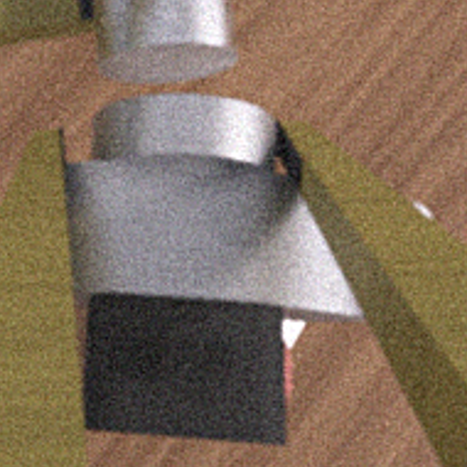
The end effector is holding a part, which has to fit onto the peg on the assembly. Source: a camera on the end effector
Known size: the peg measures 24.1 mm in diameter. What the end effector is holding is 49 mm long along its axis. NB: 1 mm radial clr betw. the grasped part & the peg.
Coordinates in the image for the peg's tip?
[167, 64]

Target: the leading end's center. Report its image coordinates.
[182, 123]

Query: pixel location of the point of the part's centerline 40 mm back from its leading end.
[178, 371]

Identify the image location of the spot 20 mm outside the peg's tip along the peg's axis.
[177, 178]

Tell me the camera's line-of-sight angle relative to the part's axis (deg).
72°

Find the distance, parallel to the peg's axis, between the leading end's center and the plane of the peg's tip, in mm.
11 mm

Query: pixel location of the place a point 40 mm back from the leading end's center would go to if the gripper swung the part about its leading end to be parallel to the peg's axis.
[205, 372]

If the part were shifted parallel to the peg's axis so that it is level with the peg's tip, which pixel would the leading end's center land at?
[177, 61]

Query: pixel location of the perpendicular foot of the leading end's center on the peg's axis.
[172, 125]

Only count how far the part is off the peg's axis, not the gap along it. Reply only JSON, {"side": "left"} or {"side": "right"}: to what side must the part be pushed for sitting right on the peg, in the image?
{"side": "left"}

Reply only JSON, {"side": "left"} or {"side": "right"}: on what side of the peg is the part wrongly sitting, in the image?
{"side": "right"}

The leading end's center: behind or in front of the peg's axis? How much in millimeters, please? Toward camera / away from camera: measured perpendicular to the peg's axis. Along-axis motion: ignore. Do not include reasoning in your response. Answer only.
In front, 1 mm

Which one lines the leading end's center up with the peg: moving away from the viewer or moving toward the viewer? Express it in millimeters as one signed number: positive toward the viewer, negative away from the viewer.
-1

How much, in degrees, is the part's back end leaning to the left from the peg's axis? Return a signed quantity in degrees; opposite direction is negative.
+6

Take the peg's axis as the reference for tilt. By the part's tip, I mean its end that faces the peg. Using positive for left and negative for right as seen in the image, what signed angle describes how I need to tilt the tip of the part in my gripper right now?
6°

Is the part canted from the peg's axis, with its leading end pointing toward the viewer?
No

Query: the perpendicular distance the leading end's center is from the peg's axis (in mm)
2 mm

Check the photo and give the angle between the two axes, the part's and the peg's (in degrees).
8°
